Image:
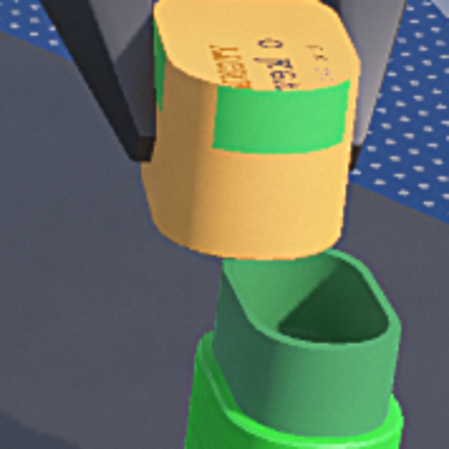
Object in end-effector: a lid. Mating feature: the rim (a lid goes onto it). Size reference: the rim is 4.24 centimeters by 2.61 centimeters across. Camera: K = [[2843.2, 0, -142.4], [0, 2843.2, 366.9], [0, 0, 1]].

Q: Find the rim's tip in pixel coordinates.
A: (310, 294)

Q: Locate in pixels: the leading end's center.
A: (238, 200)

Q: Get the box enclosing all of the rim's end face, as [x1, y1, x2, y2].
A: [223, 242, 399, 350]

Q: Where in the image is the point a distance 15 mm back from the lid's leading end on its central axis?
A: (246, 116)

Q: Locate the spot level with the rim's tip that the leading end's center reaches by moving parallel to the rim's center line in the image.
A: (224, 313)

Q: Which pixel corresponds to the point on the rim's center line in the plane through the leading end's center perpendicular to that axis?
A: (325, 183)

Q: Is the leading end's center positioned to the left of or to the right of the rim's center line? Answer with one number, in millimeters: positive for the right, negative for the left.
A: -14

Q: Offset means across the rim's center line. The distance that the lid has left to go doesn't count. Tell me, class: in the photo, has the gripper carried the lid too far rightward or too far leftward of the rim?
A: It has carried it too far leftward.

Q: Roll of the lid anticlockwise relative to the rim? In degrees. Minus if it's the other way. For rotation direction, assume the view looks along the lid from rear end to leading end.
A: -5.1

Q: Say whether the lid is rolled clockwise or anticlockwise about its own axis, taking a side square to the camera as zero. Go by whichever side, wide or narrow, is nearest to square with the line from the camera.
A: Anticlockwise

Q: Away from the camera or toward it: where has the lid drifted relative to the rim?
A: Toward it

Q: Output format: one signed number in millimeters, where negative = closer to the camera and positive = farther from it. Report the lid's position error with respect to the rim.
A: -12

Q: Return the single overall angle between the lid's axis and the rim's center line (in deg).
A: 1.4
